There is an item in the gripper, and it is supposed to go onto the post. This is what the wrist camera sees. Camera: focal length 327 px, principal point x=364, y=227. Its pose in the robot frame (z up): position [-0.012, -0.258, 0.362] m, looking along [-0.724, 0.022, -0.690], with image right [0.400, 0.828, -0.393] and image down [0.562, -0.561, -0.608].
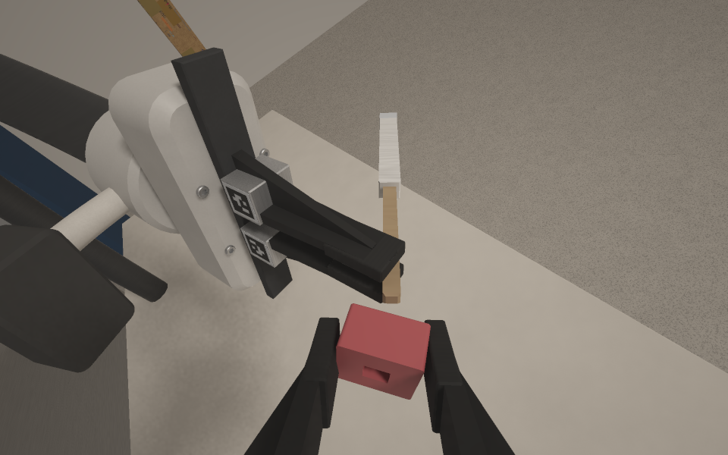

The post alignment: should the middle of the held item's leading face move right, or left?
Right
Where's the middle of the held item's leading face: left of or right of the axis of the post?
Left
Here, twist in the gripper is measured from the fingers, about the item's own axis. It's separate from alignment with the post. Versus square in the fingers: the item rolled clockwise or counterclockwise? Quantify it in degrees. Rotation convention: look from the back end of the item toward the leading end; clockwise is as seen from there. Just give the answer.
Clockwise, 5°
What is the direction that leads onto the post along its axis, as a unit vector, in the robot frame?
[-0.89, 0.44, -0.10]
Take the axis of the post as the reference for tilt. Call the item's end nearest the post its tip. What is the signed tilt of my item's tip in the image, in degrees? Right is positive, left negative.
13°
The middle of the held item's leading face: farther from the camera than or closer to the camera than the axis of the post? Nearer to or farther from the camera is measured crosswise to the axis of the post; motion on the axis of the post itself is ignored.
Farther
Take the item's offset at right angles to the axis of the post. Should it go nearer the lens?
Yes
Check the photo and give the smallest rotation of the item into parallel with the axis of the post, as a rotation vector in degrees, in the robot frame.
[0, 3, 12]
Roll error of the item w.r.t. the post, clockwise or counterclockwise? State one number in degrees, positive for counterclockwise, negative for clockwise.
-6
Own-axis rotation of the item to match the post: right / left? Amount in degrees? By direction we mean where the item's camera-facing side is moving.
Left, 6°
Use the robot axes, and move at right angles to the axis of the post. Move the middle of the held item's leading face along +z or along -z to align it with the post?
+z
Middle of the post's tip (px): x=391, y=300
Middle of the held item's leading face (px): x=386, y=331
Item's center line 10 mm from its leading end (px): x=378, y=362
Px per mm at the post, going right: 3.0
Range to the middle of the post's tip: 11.2 cm
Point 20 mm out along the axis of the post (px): x=392, y=358
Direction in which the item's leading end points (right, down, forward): [0.26, -0.69, 0.68]
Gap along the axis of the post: 10.4 mm
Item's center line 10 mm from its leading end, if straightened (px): x=386, y=363
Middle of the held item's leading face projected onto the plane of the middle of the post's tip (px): x=386, y=303
